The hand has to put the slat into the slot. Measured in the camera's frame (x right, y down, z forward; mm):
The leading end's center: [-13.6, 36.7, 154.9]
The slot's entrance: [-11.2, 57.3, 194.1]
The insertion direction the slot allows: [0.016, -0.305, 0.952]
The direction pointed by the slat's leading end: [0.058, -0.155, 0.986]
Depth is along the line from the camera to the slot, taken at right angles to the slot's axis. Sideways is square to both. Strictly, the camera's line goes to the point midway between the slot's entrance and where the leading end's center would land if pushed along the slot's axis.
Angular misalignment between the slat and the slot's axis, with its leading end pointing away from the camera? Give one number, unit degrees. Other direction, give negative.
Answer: 8
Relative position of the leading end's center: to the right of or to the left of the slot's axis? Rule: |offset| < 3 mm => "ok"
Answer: Left
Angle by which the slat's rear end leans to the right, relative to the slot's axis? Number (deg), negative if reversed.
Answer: -4
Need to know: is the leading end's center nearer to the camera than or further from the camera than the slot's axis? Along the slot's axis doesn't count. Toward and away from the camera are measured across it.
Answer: Nearer
